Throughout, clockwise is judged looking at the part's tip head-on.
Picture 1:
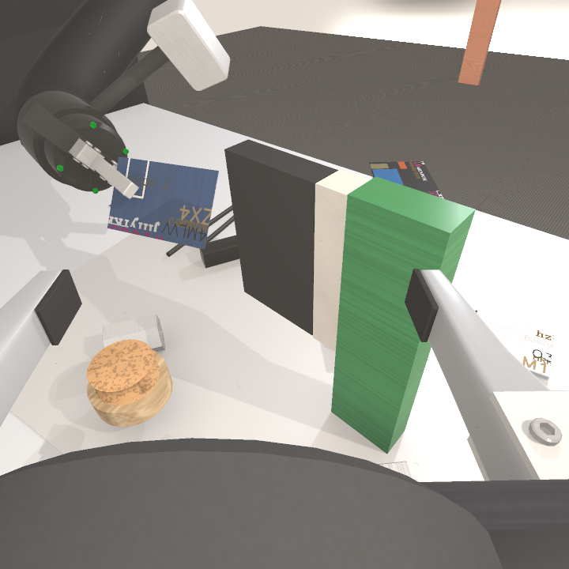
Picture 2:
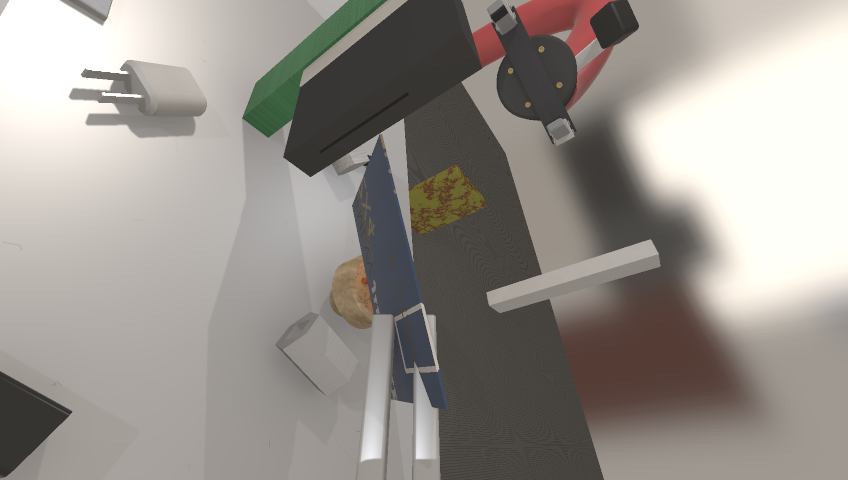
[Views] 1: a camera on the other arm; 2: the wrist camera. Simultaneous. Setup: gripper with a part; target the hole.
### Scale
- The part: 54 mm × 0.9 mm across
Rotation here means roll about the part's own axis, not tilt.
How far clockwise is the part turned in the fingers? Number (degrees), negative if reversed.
-20
